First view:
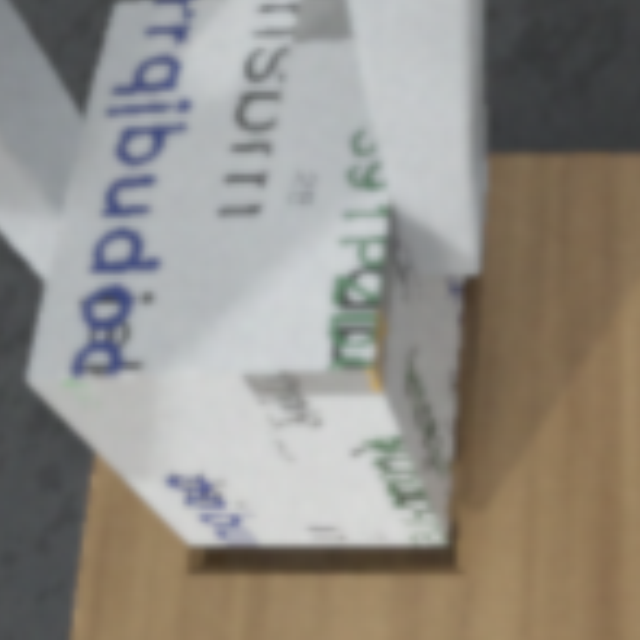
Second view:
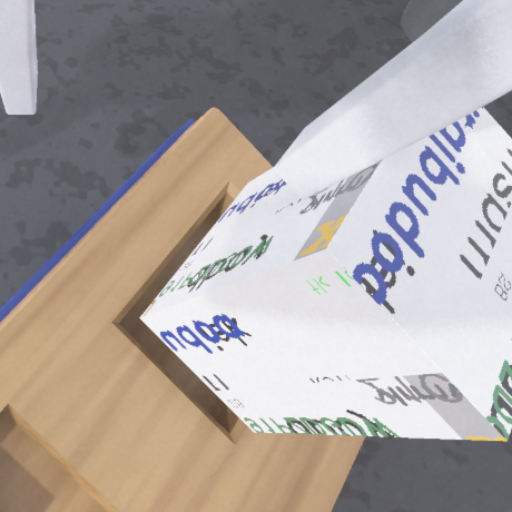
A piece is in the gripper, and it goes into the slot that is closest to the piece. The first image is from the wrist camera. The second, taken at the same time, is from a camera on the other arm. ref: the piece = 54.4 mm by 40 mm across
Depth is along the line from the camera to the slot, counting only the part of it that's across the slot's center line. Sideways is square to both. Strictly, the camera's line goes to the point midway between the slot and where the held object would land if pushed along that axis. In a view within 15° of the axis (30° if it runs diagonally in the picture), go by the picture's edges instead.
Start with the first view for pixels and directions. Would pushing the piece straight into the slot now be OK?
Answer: Yes. It's lined up and straight, so slide it straight in.

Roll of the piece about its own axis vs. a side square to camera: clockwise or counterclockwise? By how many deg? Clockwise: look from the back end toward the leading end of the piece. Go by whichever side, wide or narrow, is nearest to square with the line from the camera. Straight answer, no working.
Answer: 29° clockwise
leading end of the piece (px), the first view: (330, 378)
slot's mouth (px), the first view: (338, 397)
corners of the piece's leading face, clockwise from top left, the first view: (231, 234), (466, 226), (447, 544), (190, 543)
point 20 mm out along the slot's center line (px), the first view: (310, 342)
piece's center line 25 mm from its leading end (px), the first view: (293, 302)
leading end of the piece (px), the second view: (250, 298)
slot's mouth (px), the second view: (232, 302)
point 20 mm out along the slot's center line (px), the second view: (280, 287)
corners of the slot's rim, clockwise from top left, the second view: (230, 189), (323, 286), (234, 434), (122, 322)
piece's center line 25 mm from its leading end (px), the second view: (319, 276)
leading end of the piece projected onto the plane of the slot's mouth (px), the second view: (233, 303)
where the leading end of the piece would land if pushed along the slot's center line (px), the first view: (340, 397)
